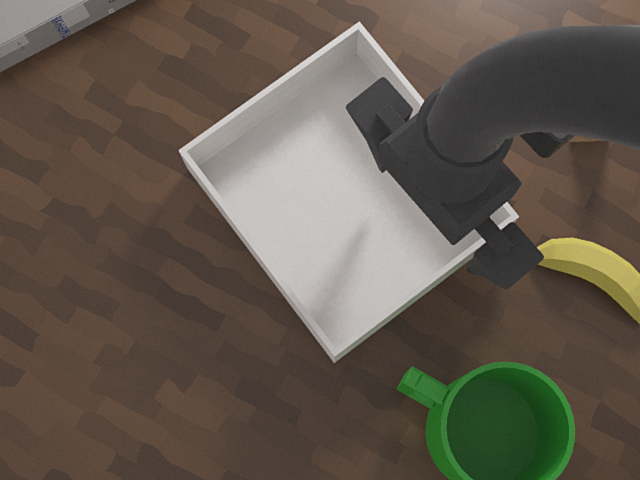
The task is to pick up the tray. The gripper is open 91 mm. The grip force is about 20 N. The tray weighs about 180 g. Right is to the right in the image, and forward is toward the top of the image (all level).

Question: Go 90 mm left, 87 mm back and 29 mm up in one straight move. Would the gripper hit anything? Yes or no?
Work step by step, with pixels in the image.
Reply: Path of the gripper's tip: (427, 217) to (298, 335)
Height above the table: 28 mm to 57 mm
Nothing is in the way.
Answer: No
